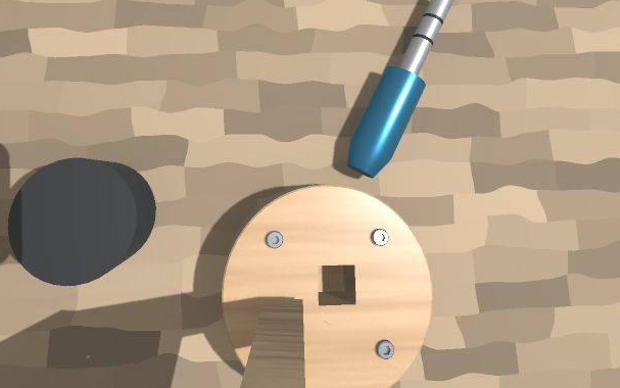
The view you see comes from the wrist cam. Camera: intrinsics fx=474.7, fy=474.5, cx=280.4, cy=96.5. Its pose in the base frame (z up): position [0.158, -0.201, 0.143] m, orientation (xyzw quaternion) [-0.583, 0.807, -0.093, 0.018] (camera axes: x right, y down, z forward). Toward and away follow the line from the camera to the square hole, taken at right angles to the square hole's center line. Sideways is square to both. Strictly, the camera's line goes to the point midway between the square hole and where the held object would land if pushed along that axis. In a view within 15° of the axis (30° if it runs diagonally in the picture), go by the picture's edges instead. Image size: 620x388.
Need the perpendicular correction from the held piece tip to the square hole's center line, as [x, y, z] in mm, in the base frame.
[2.1, -15.1, 0.0]

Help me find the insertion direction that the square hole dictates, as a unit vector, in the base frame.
[0.00, 0.00, -1.00]

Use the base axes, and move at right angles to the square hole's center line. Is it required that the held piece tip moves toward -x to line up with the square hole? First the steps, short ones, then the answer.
Move to the right ≈ 15.3 mm, along [0.20, -0.98, 0.00]
Move further from the camera ≈ 0.9 mm, along [-0.98, -0.20, 0.00]
x: 15.3 × 0.2 + 0.9 × -0.98 = 2.2 mm
Final answer: no

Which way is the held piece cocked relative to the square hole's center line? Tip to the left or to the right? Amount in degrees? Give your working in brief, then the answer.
Tip at (283, 318)
30 mm back along its center line: (277, 368)
If it were straight, that would be at (297, 366)
The difference has a component of 18.6 px to the left
At about 5.76 px/mm, that's 18.6 / 5.76 = 3.2 mm
Its tail end leans asin(3.2 / 30) = 6° that way, so its tip points to the right
Final answer: right, 6°

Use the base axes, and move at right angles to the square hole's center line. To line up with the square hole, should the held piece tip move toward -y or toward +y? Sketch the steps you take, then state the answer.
Move to the right ≈ 15.3 mm, along [0.20, -0.98, 0.00]
Move further from the camera ≈ 0.9 mm, along [-0.98, -0.20, 0.00]
y: 15.3 × -0.98 + 0.9 × -0.2 = -15.2 mm
Final answer: -y

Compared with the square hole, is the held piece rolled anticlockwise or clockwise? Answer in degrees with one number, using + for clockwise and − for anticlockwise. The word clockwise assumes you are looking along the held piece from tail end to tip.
2

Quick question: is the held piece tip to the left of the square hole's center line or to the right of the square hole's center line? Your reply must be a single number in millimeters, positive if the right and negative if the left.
-15.3

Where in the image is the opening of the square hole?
(336, 285)

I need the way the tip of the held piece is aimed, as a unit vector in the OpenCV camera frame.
[0.04, 0.16, 0.99]

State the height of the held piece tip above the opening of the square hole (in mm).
2.4 mm

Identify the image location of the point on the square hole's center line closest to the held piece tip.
(338, 287)

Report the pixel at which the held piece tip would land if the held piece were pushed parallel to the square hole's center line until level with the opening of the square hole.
(282, 315)
